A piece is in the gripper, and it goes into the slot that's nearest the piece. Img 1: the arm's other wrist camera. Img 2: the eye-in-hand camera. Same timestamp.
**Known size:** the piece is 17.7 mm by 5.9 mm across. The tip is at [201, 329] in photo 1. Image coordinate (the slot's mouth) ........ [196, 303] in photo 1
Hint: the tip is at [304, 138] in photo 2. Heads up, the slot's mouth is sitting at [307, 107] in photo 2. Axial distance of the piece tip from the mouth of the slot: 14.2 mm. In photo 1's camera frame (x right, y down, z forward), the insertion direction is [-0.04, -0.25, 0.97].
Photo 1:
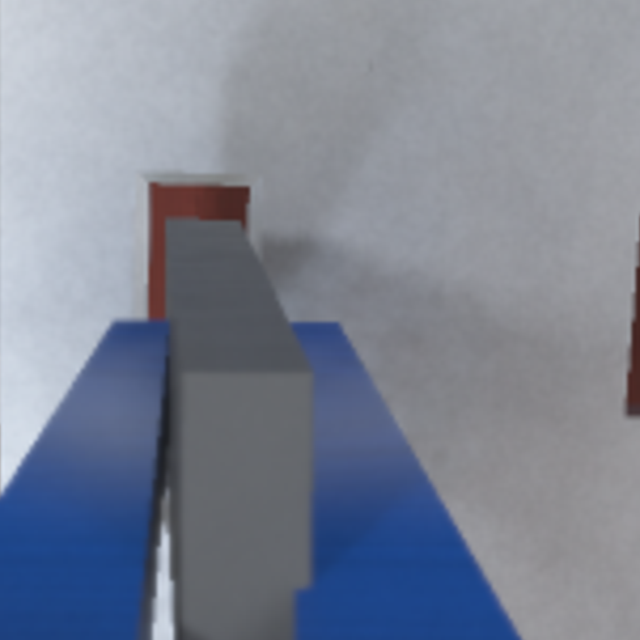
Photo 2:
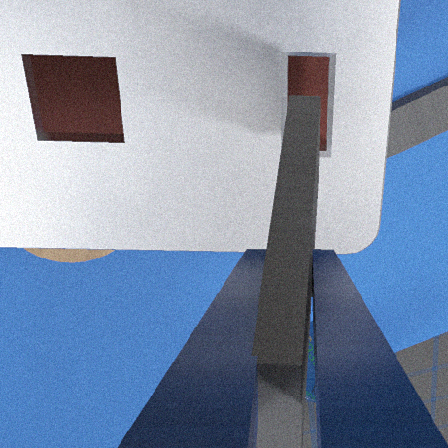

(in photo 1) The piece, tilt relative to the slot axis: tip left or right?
left

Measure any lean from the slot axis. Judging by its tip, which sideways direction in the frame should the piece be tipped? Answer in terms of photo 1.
Right

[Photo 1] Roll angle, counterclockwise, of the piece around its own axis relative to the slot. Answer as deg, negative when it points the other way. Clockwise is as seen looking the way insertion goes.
1.0

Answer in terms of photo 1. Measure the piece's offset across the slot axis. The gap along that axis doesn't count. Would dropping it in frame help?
Yes

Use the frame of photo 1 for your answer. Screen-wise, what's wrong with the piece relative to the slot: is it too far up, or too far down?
It's too far up on the screen.

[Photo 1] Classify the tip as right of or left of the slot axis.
right

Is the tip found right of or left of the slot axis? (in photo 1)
right

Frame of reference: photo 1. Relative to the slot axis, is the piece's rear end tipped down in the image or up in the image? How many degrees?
up, 3.9 degrees
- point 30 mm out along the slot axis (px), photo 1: [186, 387]
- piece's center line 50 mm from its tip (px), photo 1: [226, 465]
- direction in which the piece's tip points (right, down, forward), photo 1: [-0.09, -0.18, 0.98]
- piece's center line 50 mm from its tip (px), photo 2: [288, 304]
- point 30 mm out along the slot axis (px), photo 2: [308, 170]
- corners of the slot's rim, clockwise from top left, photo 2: [287, 57], [330, 59], [326, 153], [286, 151]
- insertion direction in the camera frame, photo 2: [-0.03, -0.56, 0.83]
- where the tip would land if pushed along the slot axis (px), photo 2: [304, 110]
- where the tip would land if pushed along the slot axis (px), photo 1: [204, 294]
